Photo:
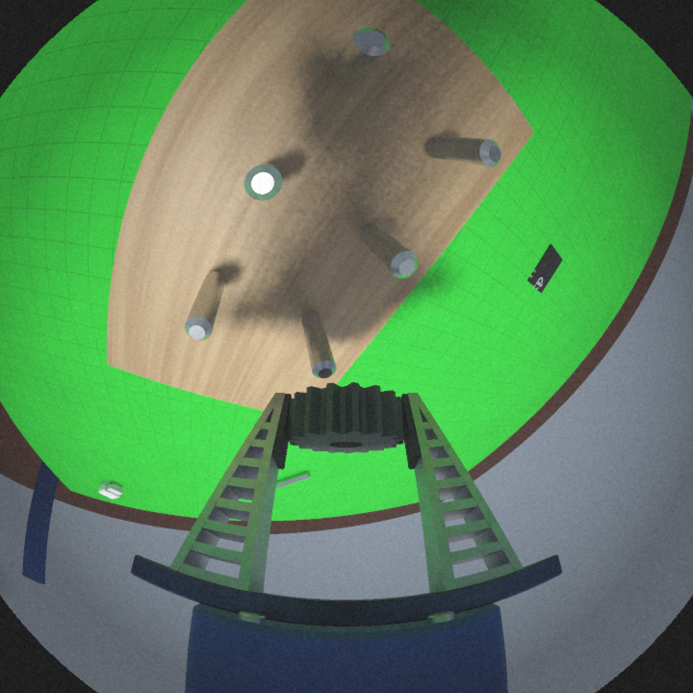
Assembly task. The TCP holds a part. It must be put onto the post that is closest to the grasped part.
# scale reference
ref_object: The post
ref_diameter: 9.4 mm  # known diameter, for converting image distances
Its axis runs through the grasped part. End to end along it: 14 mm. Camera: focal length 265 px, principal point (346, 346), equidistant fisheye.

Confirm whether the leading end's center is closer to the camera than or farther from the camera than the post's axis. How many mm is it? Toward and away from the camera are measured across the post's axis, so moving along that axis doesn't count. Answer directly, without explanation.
Farther, 1.3 mm
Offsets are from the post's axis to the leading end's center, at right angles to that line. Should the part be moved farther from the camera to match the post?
No
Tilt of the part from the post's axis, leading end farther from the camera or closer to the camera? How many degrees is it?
Closer, 16°
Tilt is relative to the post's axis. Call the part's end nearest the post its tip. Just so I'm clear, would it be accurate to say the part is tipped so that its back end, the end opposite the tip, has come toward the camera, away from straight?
No
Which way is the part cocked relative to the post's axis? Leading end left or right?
Right
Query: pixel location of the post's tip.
(325, 373)
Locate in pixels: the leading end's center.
(346, 404)
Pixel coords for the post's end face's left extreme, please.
(318, 375)
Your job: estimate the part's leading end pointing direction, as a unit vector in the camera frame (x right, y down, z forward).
[0.00, -0.85, 0.53]
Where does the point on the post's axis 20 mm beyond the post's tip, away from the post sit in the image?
(337, 417)
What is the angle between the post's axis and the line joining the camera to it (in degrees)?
47°
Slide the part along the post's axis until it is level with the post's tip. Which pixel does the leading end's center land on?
(336, 372)
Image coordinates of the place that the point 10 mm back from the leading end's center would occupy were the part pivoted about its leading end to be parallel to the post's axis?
(353, 429)
